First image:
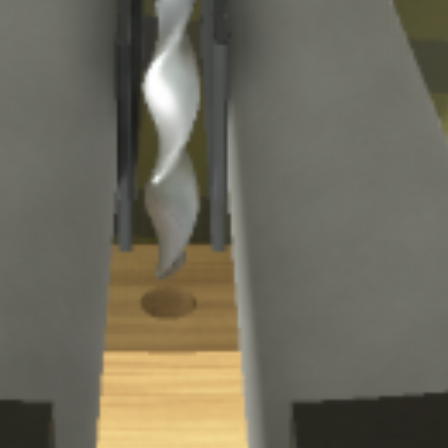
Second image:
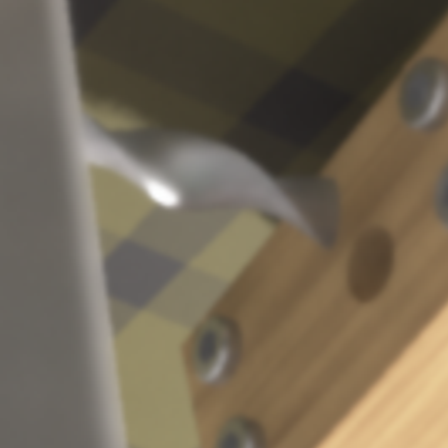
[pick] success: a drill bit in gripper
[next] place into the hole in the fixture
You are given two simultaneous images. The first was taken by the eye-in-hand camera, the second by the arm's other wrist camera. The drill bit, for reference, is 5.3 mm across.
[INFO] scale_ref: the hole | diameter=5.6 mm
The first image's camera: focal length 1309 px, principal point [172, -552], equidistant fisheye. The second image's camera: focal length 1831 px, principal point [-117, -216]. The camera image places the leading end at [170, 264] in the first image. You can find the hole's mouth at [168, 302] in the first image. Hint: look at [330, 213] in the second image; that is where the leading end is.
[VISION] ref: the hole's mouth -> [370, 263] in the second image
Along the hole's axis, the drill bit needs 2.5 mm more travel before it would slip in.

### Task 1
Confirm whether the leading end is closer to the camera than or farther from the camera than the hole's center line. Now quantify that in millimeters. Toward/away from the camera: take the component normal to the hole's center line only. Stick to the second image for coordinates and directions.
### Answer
2.5 mm farther
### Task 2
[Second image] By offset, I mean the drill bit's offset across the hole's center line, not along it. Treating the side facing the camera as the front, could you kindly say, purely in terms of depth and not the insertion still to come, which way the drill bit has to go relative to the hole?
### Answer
Toward the front
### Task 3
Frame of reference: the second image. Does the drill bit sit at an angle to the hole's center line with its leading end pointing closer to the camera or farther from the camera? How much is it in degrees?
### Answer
1 degree farther
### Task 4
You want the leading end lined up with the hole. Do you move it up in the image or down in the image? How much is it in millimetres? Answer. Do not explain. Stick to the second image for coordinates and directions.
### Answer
2.5 mm down
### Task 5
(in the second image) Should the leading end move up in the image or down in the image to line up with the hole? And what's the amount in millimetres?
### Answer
2.5 mm down
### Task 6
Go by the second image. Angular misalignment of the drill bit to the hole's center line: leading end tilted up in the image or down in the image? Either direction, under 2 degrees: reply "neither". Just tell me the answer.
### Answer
neither
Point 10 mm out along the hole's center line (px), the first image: [168, 226]
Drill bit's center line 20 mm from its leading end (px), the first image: [171, 106]
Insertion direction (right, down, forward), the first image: [0.00, 1.00, 0.02]
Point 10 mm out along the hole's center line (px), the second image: [247, 225]
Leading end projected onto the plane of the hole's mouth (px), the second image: [360, 223]
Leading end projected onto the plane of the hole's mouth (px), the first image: [170, 282]
